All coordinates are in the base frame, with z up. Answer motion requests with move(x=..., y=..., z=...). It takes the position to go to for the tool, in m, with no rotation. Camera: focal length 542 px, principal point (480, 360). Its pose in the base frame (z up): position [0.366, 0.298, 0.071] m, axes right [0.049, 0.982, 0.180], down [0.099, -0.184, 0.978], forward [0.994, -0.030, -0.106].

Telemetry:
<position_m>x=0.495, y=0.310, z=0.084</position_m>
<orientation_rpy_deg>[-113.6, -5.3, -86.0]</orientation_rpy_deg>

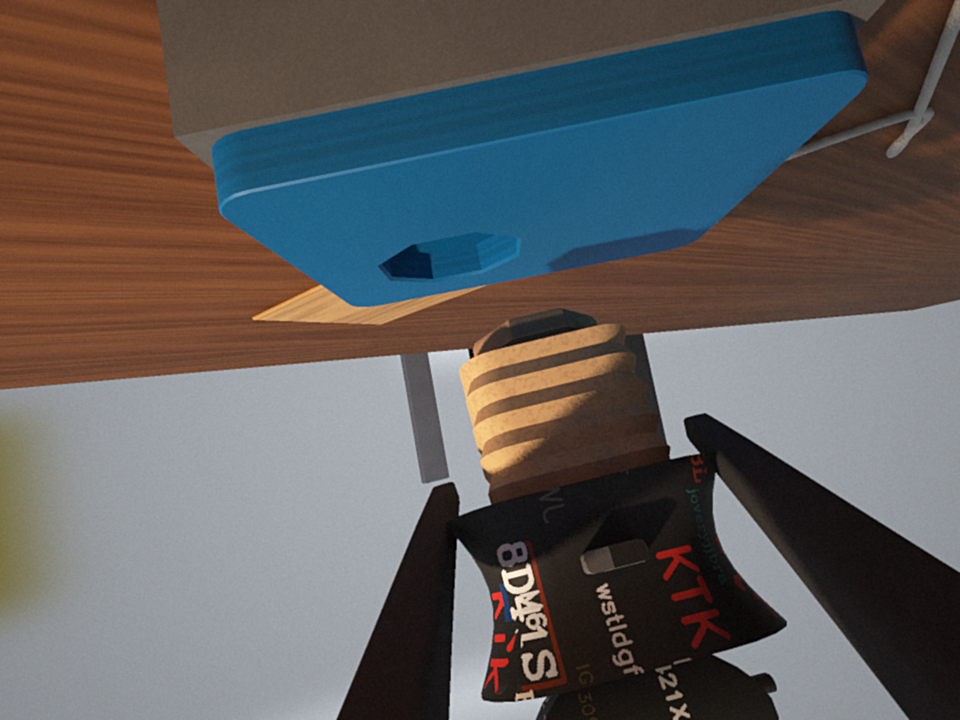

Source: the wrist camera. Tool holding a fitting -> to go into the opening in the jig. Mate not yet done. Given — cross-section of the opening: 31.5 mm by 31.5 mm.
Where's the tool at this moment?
x=0.495, y=0.310, z=0.084
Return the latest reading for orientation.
[-113.6, -5.3, -86.0]
